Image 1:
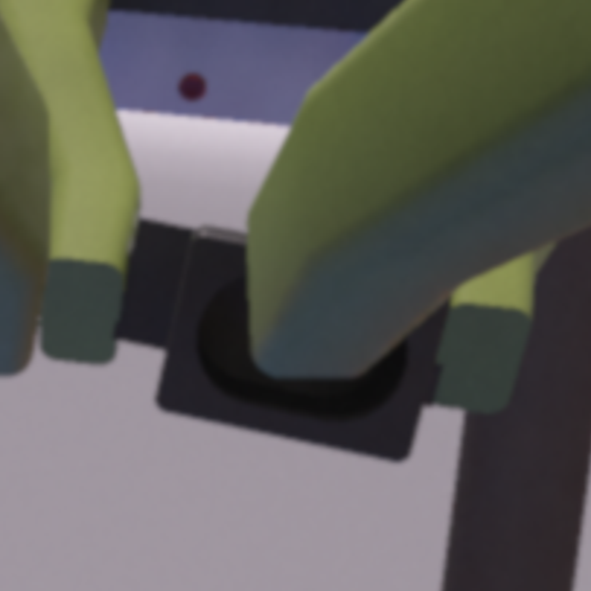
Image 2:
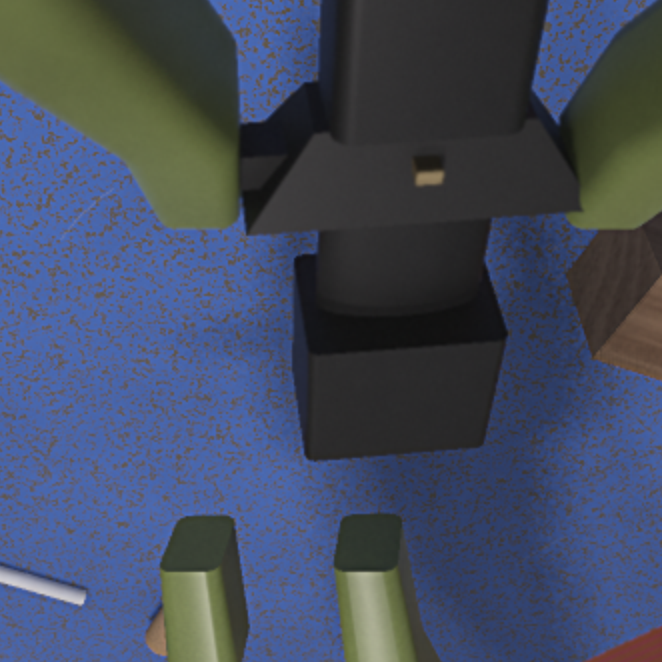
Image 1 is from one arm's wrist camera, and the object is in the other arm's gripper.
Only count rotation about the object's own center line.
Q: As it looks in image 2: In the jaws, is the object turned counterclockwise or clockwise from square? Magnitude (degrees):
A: counterclockwise, 5°
